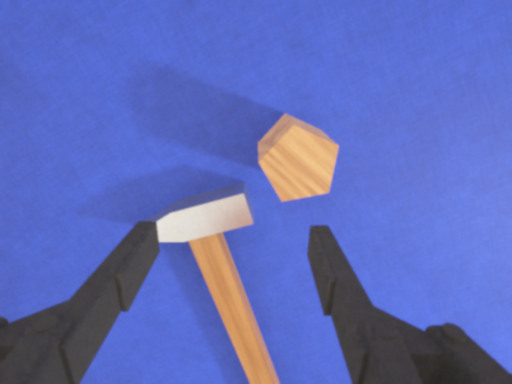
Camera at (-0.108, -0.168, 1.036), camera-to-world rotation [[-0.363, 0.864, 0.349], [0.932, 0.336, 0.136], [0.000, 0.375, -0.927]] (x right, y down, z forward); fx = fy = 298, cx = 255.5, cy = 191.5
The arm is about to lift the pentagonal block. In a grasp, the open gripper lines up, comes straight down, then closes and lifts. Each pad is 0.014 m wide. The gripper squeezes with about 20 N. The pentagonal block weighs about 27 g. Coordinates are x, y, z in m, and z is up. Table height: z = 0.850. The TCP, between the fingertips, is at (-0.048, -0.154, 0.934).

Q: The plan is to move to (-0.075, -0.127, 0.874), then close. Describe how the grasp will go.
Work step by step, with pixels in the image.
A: Open fingertips: (249, 157) and (354, 160)
Their height above the table: 0.024 m
Way in: clear.
The fingers overlap it by 0.020 m from their tips.
Width at the pads: 0.037 m
Once gripped, the pads press on it head-on.
Weight: about 27 g
Center of mass: (295, 155), 0.002 m horizontally from the middle of where it's gripped
The pads can hold that.
Answer: It's held firmly, and lifts cleanly.

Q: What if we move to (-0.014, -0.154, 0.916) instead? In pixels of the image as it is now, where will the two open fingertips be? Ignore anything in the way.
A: (152, 274) and (273, 277)

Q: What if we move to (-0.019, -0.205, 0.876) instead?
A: (90, 199) and (191, 201)
